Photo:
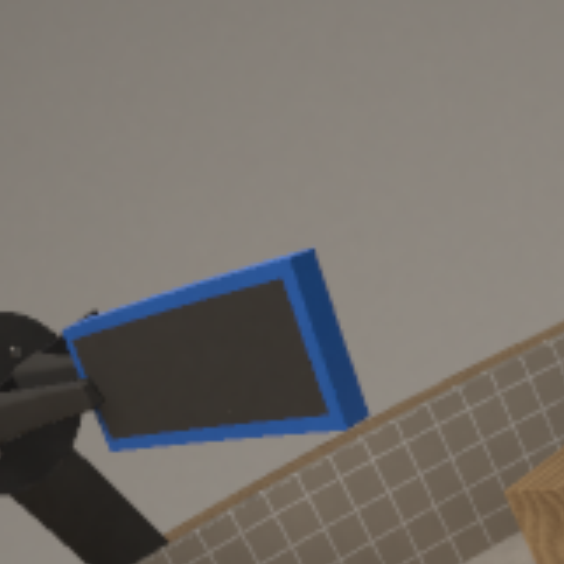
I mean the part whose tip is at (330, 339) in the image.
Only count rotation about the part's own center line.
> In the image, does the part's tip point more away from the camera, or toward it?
toward
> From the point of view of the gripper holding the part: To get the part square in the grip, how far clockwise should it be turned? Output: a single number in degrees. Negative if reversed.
11
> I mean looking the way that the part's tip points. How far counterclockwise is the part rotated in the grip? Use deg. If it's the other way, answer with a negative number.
11
